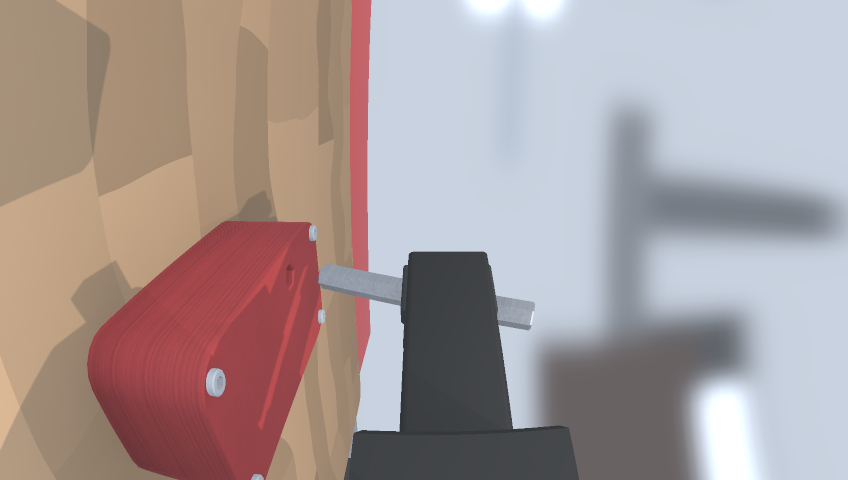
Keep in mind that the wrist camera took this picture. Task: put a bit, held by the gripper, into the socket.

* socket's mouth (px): [290, 276]
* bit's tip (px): [323, 275]
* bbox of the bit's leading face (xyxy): [318, 265, 328, 285]
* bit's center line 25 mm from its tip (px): [404, 292]
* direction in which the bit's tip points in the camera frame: [-0.96, -0.15, 0.25]
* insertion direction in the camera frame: [-1.00, -0.02, -0.01]
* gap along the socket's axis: 12.1 mm
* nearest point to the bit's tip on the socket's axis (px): [327, 277]
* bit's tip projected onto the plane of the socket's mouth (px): [284, 274]
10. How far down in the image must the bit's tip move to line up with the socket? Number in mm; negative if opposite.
0.6
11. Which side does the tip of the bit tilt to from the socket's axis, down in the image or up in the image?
up
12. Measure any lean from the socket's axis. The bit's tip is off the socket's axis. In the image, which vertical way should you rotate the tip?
Down
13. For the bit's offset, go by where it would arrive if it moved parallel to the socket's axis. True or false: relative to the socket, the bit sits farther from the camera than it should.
False
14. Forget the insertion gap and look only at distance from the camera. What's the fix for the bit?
Move it away from the camera.
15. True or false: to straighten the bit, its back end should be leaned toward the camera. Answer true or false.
false
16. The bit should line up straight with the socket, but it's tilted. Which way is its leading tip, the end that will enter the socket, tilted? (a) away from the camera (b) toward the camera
a
